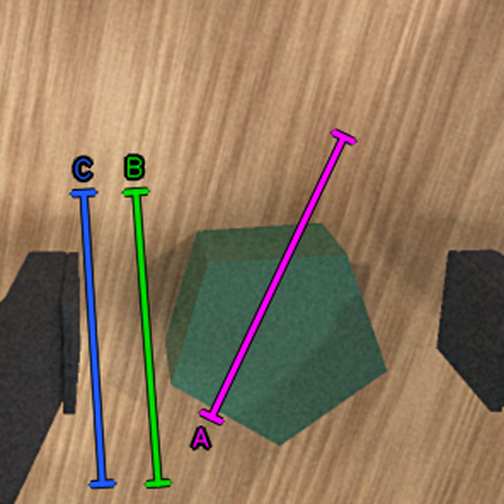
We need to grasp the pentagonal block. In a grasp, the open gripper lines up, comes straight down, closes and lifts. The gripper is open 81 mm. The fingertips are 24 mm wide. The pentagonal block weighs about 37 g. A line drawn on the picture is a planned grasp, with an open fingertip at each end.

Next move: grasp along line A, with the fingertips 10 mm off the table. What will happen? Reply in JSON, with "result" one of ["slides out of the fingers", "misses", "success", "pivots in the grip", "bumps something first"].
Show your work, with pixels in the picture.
Open fingertips: (211, 417) and (343, 137)
Way in: clear.
The fingers overlap it by 13 mm from their tips.
Width at the pads: 50 mm
Once gripped, the pads press on it head-on.
Weight: about 37 g
Center of mass: (269, 324), 2 mm horizontally from the middle of where it's gripped
The pads can hold that.
Answer: {"result": "success"}
